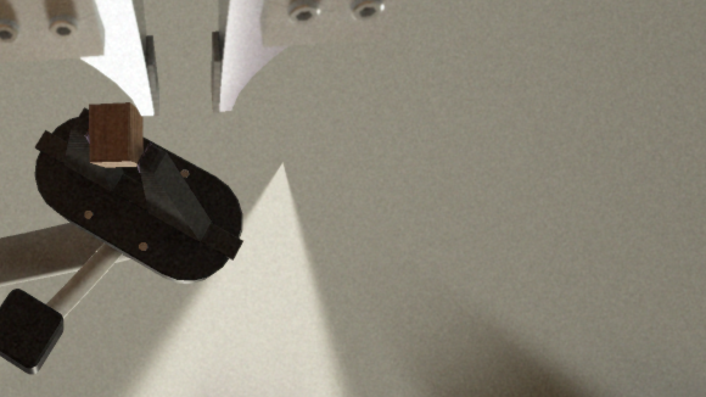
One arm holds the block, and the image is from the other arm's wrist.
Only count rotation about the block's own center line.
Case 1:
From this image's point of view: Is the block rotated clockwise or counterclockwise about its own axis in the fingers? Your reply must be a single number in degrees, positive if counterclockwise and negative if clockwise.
+30

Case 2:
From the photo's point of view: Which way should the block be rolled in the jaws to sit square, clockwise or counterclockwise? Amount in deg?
Clockwise, 30 deg

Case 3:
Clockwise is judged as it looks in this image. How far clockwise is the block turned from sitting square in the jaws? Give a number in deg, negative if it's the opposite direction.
-30

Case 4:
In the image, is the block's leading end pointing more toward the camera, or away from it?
Toward
